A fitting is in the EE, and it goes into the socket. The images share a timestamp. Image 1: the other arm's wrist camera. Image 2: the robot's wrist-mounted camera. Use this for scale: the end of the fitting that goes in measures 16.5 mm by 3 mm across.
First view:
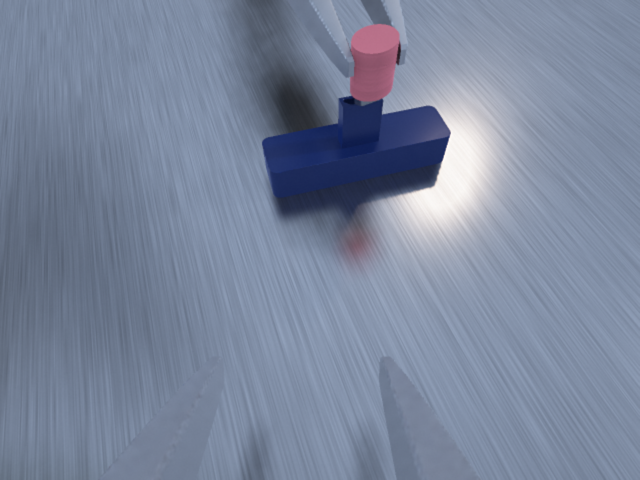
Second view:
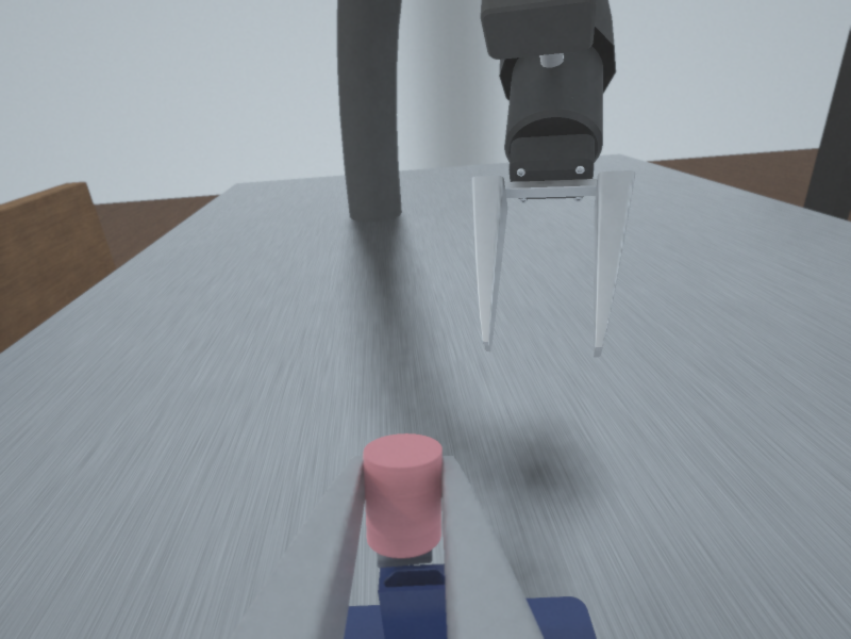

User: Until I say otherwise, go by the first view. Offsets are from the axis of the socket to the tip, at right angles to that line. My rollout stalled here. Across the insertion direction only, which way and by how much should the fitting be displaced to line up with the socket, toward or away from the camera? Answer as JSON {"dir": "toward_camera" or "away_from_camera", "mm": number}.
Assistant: {"dir": "away_from_camera", "mm": 2.8}
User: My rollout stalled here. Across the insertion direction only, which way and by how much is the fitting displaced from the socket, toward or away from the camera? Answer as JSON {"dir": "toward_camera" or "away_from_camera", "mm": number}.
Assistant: {"dir": "toward_camera", "mm": 2.8}
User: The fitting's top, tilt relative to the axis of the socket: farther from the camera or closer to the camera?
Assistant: closer
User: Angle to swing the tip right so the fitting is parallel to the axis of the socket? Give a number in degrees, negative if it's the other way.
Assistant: 0
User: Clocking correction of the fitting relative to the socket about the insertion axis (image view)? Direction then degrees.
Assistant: CW 7 deg
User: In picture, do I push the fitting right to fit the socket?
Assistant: No
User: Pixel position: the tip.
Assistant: (370, 101)
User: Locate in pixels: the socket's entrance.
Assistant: (360, 99)
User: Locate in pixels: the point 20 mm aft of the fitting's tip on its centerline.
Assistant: (372, 71)
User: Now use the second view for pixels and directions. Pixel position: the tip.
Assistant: (404, 561)
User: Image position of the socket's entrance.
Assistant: (416, 577)
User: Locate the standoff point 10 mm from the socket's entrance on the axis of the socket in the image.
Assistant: (413, 553)
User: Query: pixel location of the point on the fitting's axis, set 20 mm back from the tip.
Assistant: (403, 505)
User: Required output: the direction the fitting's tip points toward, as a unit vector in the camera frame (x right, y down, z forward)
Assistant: [0.00, 0.96, 0.29]
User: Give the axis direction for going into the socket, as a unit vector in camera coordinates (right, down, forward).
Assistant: [0.06, 0.90, 0.43]
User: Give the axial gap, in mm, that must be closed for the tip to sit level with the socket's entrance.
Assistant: 1.3 mm
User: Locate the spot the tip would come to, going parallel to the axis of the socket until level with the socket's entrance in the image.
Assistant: (404, 565)
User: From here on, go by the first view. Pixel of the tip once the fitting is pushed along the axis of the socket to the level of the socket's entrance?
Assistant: (369, 103)
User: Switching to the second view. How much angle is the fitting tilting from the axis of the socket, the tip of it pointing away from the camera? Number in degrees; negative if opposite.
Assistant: -8
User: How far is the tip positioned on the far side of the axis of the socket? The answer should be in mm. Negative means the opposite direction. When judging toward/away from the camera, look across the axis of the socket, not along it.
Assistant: 4.7
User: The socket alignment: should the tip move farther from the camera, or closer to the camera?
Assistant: closer
